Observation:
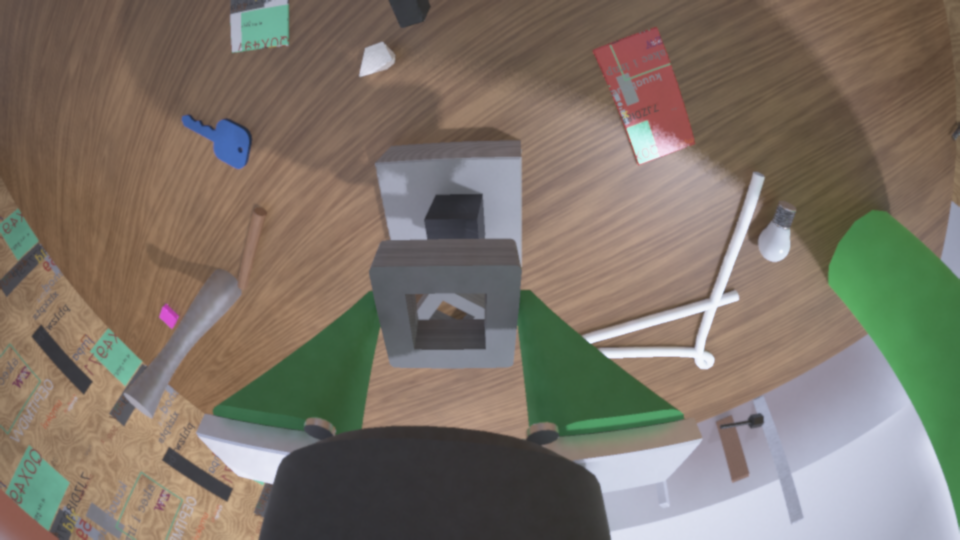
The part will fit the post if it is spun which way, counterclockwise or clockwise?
counterclockwise
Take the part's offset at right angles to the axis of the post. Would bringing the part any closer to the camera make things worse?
Yes
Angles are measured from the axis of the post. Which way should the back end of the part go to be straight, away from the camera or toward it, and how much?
Away from the camera, 3.9 degrees.
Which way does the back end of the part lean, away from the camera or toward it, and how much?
Toward the camera, 3.9 degrees.
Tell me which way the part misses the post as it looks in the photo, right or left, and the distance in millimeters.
Right, 3.6 millimeters
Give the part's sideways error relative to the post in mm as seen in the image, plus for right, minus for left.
+3.6 mm
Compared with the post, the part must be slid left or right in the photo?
Left
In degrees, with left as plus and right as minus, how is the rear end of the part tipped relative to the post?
-6.2°
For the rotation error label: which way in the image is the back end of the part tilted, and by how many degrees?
Right, 6.2°
